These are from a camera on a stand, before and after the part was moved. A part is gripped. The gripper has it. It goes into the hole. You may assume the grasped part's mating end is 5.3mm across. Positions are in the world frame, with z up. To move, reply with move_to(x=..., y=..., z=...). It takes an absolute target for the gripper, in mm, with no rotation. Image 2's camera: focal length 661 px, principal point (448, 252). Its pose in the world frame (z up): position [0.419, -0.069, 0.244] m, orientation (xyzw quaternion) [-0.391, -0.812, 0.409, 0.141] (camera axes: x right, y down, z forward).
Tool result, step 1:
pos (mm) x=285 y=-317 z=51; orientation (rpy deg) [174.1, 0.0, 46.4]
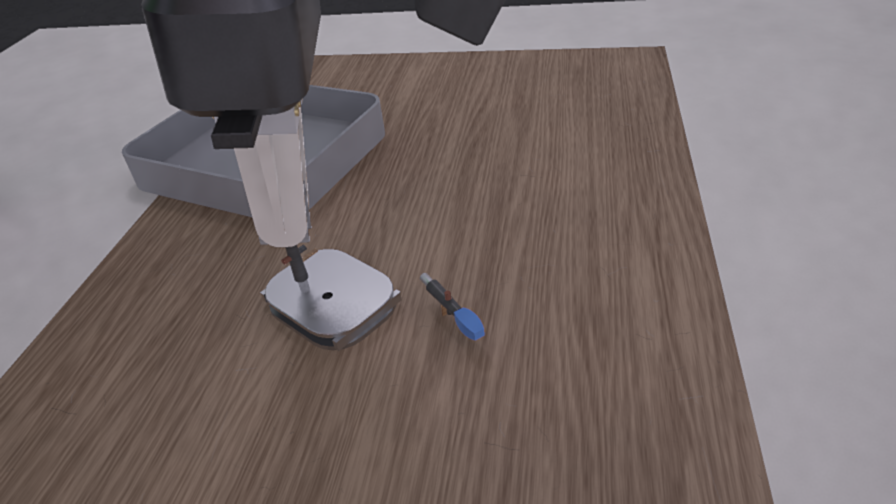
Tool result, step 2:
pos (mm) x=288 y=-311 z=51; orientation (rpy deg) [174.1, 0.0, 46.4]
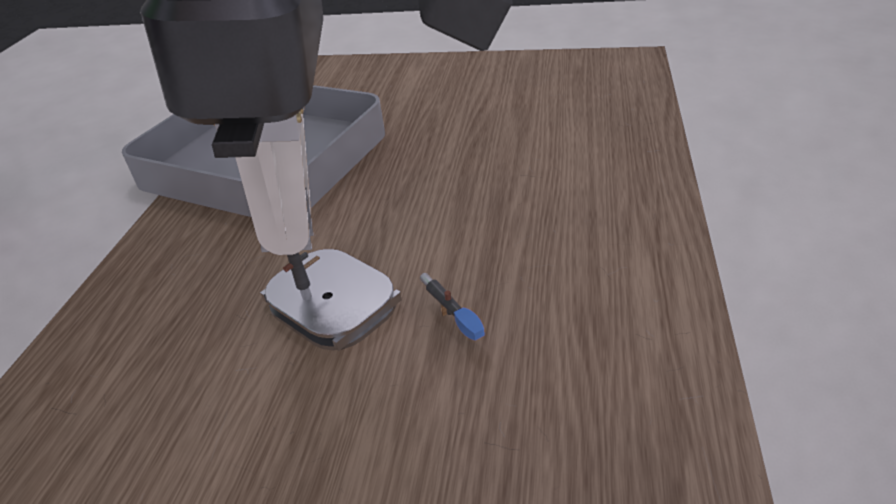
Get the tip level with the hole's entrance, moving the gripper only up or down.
move_to(x=288, y=-311, z=50)

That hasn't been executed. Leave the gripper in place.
move_to(x=288, y=-311, z=51)
